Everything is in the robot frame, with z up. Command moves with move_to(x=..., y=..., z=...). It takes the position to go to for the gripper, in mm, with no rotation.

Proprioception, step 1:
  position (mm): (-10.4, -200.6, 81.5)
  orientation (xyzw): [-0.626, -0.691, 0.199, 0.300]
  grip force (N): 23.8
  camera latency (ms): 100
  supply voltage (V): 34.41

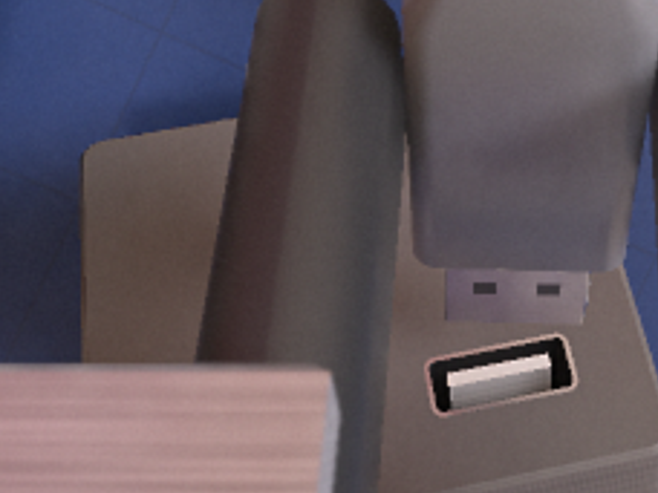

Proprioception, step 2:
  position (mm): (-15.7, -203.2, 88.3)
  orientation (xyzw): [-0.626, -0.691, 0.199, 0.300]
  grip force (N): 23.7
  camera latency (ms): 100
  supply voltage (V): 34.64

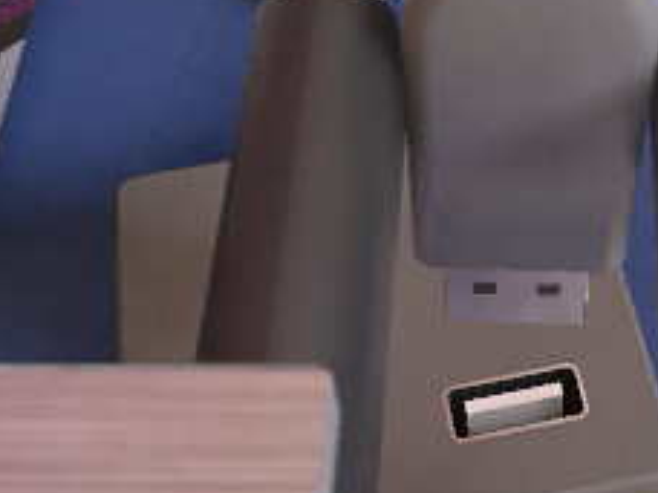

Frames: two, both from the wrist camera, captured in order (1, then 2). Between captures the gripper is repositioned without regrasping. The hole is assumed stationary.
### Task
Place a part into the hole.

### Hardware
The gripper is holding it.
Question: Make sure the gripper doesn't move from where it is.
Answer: move_to(x=-15.7, y=-203.2, z=88.3)
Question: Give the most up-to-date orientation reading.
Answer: [-0.626, -0.691, 0.199, 0.300]
